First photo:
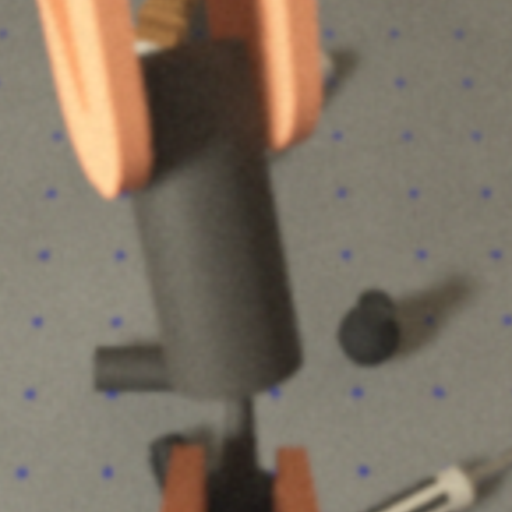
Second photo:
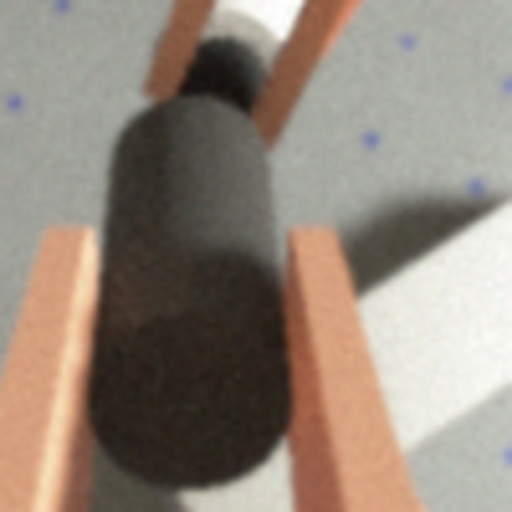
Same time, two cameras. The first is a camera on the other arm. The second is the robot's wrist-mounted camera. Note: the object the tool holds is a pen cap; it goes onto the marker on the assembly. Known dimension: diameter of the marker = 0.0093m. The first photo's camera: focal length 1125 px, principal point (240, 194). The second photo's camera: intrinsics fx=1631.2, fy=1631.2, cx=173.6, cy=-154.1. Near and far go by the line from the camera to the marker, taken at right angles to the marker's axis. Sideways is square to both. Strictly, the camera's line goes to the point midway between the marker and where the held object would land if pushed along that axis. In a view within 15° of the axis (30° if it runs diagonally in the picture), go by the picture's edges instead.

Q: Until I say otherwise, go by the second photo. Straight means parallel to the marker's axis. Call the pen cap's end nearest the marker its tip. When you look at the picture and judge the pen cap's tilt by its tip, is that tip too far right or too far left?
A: The tip is too far left.

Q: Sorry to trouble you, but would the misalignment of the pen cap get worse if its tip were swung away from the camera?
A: No

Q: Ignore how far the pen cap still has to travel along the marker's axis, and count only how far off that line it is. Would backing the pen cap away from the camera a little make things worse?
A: No

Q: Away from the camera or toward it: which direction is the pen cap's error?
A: Toward the camera.
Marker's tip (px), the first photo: (240, 394)
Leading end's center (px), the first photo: (237, 371)
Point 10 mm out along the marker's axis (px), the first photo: (240, 307)
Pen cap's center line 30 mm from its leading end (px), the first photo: (181, 89)
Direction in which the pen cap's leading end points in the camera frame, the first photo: [0.18, 0.95, 0.25]
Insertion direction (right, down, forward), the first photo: [0.00, 0.96, 0.30]
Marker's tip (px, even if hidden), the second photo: (184, 170)
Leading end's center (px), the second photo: (189, 168)
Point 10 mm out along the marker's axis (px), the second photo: (166, 214)
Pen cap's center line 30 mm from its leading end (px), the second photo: (190, 372)
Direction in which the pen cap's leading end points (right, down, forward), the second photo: [0.01, -0.29, 0.96]
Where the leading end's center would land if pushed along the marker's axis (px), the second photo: (195, 153)
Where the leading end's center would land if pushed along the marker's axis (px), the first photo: (237, 402)

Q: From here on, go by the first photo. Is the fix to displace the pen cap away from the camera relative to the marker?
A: Yes

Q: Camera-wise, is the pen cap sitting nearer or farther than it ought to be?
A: nearer
